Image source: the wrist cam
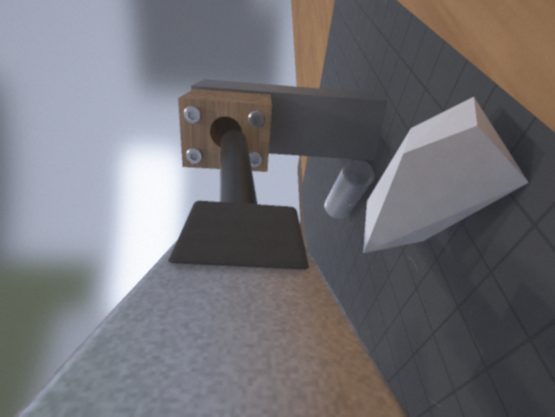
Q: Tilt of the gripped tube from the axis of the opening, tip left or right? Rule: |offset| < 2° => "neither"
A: Left

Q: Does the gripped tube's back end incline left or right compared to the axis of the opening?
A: Right

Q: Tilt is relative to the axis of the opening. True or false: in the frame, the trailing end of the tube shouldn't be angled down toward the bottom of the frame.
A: True

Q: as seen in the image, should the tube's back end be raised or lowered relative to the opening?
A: it should be raised.

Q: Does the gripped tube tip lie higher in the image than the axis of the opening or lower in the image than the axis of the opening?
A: Lower

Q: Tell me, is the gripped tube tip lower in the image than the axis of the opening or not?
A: Yes
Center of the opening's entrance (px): (226, 132)
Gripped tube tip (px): (234, 142)
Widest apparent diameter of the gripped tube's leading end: 27 px
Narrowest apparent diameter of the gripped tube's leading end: 25 px
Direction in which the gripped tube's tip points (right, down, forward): [-0.15, -0.55, 0.82]
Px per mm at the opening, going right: 2.5
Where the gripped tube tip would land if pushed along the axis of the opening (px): (234, 140)
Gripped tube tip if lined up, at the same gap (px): (225, 135)
